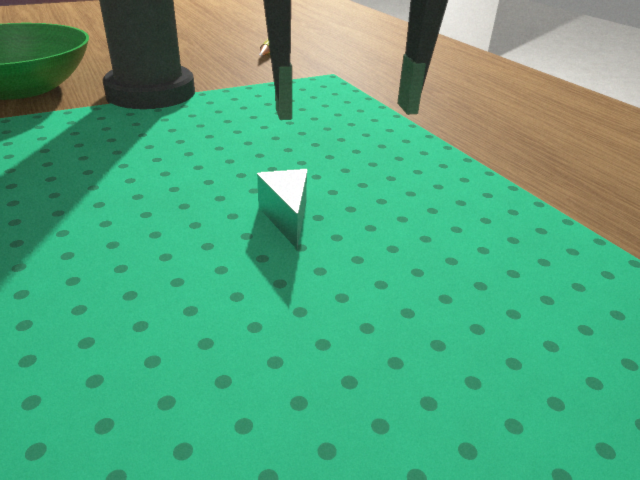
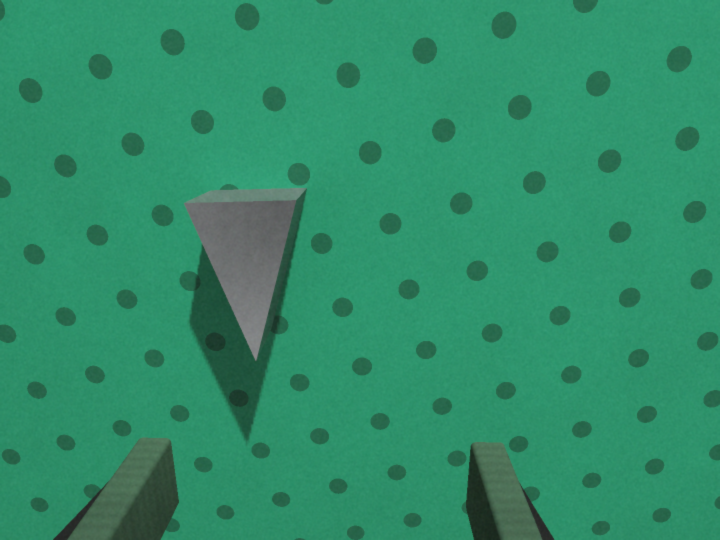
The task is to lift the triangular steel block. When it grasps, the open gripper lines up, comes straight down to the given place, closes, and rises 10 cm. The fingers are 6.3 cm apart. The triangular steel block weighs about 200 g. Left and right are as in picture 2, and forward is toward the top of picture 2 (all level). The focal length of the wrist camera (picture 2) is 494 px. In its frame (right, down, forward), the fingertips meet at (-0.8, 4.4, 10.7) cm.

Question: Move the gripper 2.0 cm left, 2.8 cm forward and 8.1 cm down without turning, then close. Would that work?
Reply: Yes
